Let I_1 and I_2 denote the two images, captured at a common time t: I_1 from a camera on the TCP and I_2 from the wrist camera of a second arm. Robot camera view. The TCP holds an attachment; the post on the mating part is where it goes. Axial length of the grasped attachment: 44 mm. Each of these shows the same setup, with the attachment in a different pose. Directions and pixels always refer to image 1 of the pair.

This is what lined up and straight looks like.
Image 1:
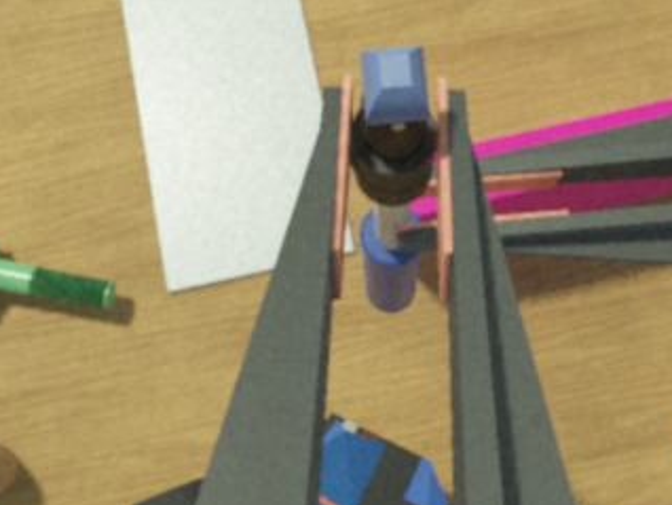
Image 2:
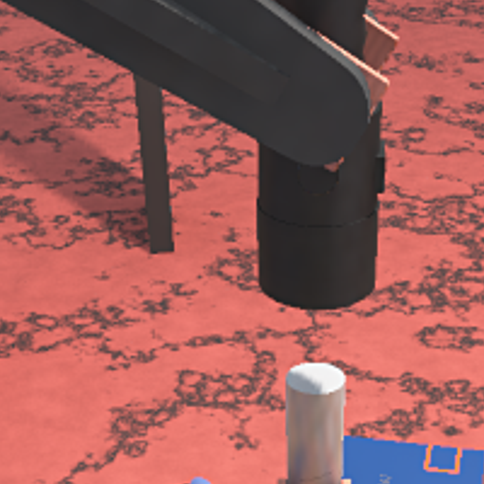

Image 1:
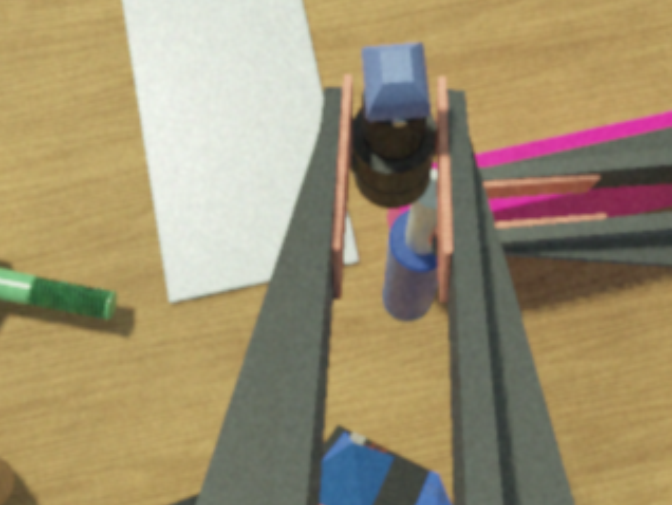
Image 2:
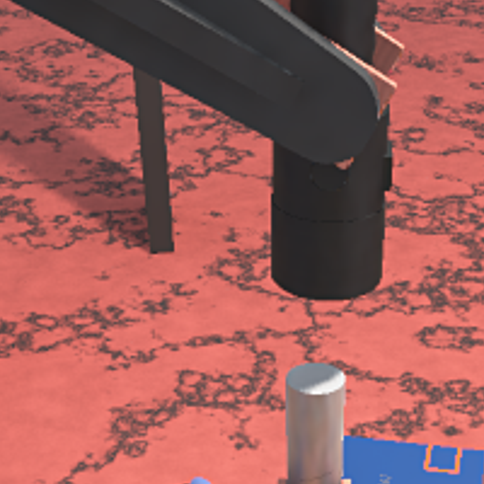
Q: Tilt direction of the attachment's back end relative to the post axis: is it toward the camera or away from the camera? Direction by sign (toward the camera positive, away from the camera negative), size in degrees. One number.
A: 0
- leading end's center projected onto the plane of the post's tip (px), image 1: x=391, y=186
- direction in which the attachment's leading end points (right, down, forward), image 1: [-0.01, 0.33, 0.95]

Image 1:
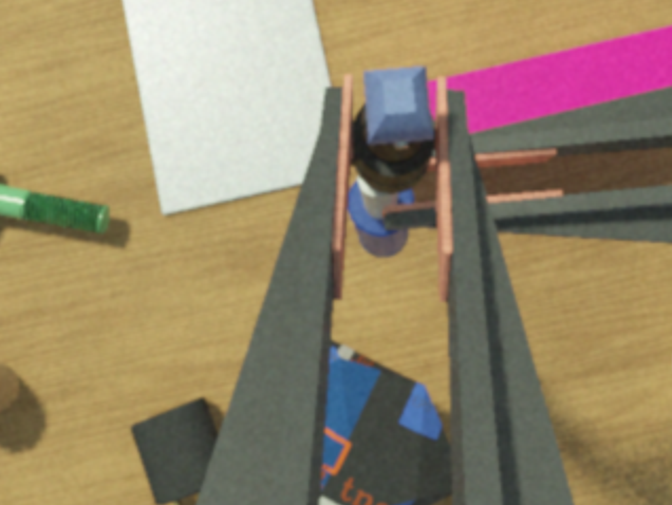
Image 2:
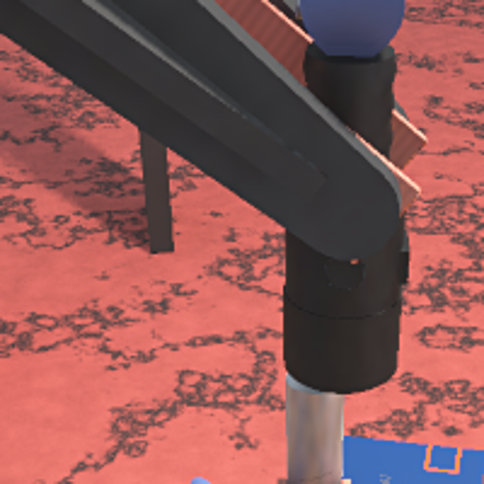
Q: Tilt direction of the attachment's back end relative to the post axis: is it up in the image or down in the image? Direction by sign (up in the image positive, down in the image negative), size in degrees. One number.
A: 0
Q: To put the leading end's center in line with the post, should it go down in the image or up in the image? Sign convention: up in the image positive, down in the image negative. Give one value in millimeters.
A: -3.0
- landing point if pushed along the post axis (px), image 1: x=391, y=158
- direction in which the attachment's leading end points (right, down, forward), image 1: [-0.02, 0.19, 0.98]
